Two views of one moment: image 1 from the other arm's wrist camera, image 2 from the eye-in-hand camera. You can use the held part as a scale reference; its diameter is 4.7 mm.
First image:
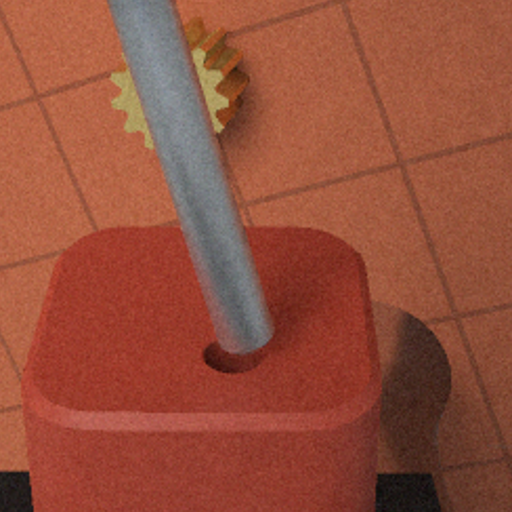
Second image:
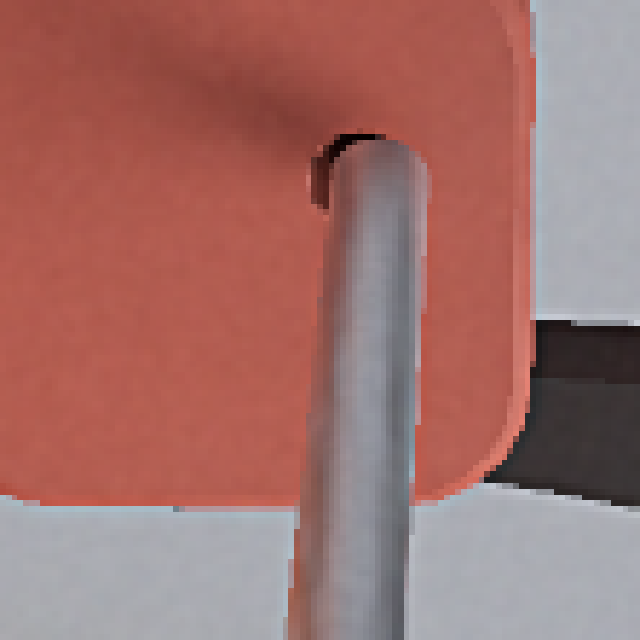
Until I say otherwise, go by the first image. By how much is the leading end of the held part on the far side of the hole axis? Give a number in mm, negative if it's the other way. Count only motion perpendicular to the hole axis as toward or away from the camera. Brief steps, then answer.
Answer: The first image: leading end at [249, 343], hole at [233, 353]
The second image: leading end at [380, 169], hole at [360, 182]
Let g be the gap along the axis, d the offset away from the first image's camera, and s the offset to the right in the first image
s ≈ 1.3 mm
In the first image it looks 0.8 mm out along the axis: 0.8 g + 0.6 d = 0.8
In the second image it looks 0.9 mm across the axis (right is positive): -0.99 d - 0.11 s = 0.9
Solving: g = 1.8 mm, d = -1.1 mm
So: -1.1

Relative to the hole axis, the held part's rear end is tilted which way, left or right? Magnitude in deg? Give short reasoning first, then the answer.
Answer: Leading end at [249, 343]
20 mm back along its center line: [180, 126]
If it were straight, that would be at [248, 120]
The difference has a component of 68.4 px left
At about 13.45 px/mm, that's 68.4 / 13.45 = 5.1 mm
Its rear end leans asin(5.1 / 20) = 15° that way, so its leading end points right
So: Left, 15 degrees

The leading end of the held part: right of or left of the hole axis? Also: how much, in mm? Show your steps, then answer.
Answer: Leading end at [249, 343], hole at [233, 353]
Gap along the axis ≈ 1.8 mm
Pushed straight in, it lands at [249, 361]
Its miss has a component of 15.6 px right
Scale that way ≈ 12.12 px/mm
Offset = 15.6 / 12.12 = 1.3 mm
So: Right, 1.3 mm
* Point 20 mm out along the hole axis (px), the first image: [231, 136]
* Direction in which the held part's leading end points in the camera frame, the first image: [0.26, 0.88, 0.39]
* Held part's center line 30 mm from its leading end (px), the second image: [346, 615]
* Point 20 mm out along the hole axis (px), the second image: [345, 351]
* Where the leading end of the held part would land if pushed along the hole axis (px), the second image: [381, 156]

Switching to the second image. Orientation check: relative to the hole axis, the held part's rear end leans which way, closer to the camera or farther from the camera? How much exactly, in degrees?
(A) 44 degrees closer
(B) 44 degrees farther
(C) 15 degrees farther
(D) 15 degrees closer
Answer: C

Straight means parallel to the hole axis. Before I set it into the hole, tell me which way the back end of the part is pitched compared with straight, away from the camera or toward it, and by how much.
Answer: Away from the camera by 15°

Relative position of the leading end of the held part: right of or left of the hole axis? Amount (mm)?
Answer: Right, 0.9 mm

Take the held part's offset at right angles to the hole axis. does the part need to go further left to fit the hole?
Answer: yes
